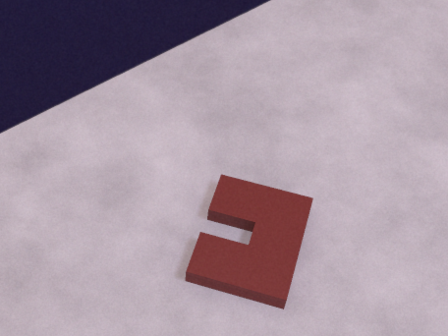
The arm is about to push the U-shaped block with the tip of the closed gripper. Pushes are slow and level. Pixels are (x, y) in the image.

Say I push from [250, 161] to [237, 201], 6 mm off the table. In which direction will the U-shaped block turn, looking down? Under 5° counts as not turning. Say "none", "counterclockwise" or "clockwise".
counterclockwise
